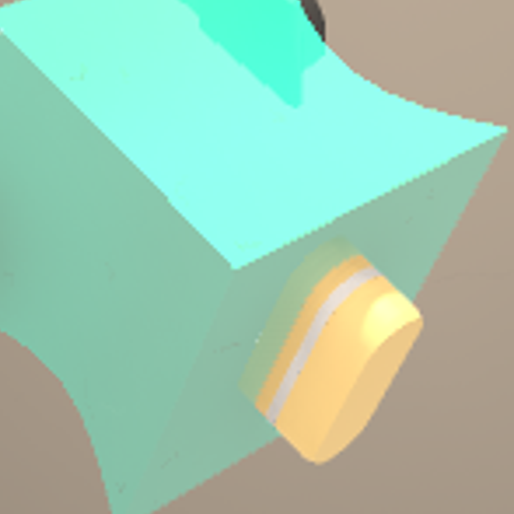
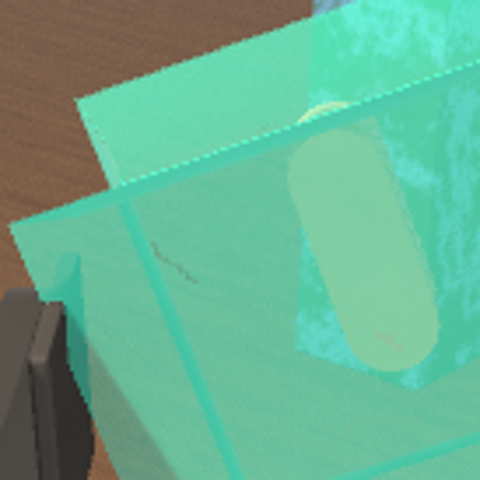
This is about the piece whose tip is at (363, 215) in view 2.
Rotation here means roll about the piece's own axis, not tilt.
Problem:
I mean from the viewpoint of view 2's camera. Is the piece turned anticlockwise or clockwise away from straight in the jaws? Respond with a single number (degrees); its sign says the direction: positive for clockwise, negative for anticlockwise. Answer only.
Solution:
-19.3

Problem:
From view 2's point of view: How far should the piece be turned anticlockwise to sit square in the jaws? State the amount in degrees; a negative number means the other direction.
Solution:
-19.3

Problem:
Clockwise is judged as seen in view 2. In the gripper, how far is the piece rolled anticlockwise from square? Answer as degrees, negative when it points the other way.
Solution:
19.3
